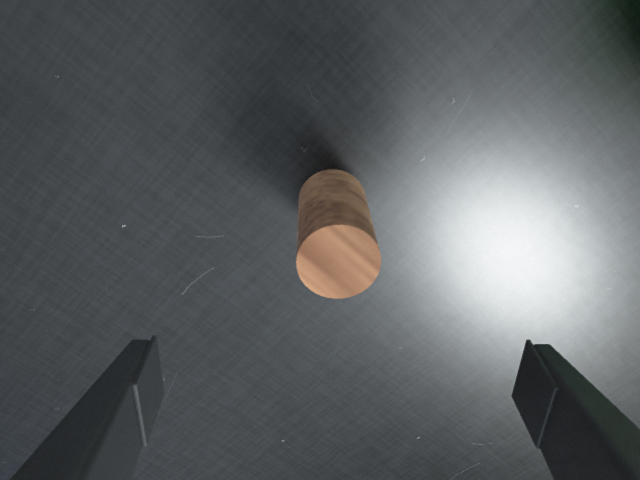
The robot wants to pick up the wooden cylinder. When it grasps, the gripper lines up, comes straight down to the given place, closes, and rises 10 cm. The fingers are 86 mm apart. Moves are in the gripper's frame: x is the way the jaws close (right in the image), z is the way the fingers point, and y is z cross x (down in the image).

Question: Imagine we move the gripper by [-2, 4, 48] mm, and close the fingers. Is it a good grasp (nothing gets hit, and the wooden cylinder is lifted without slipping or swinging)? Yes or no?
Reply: No

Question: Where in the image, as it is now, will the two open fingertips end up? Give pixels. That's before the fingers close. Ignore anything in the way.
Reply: [194, 273] and [458, 277]

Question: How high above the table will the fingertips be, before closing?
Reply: 18 mm
